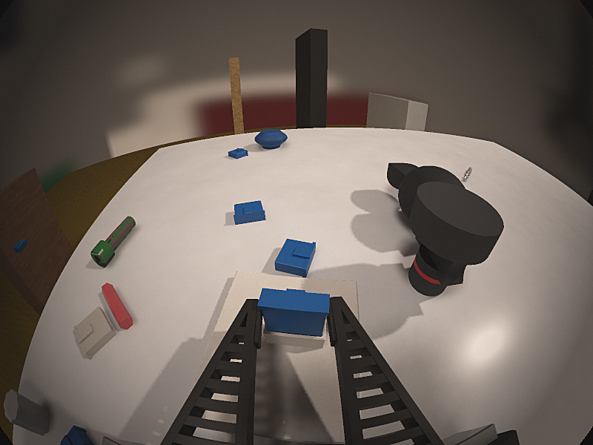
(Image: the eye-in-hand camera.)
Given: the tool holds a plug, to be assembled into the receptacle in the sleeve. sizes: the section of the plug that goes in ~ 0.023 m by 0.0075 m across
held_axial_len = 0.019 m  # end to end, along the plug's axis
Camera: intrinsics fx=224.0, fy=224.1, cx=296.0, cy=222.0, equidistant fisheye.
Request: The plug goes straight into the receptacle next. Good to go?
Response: Yes. It's lined up and straight, so guide it straight in.

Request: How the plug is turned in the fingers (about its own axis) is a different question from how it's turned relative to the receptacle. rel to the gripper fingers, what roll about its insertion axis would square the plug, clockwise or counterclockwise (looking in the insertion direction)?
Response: counterclockwise

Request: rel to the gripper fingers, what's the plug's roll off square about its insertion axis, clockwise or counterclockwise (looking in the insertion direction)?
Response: clockwise

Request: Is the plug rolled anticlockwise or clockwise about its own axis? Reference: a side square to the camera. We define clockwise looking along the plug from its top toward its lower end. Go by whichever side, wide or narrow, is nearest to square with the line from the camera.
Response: clockwise

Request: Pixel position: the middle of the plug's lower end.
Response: [294, 326]

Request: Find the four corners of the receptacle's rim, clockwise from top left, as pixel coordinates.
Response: [269, 315], [323, 320], [322, 336], [265, 330]

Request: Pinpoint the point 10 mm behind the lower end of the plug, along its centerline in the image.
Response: [294, 313]

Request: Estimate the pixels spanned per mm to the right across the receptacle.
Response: 2.4

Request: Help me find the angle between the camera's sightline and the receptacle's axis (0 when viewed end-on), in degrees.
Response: 28

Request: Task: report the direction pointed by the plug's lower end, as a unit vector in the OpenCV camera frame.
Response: [0.01, 0.81, 0.58]

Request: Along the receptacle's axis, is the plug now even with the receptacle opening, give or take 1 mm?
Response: yes

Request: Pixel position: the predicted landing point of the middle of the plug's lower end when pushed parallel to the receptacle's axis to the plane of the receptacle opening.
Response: [294, 326]

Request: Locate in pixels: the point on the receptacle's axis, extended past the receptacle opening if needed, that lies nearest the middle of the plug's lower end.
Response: [294, 326]

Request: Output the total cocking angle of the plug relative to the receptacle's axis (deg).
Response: 0
